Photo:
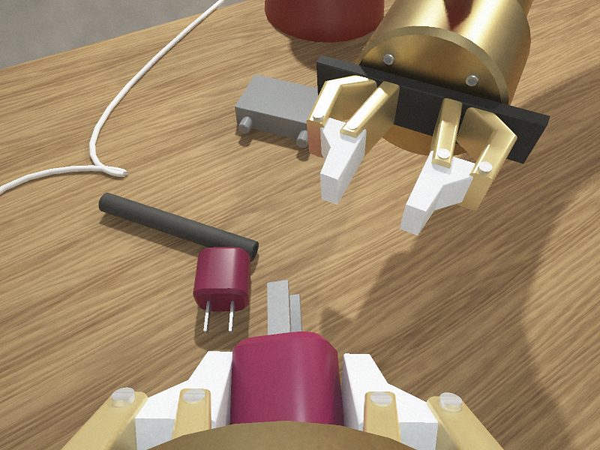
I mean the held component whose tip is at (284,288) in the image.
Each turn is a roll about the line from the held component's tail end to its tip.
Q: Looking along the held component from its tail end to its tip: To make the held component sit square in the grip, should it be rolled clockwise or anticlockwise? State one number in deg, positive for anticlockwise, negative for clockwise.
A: -17
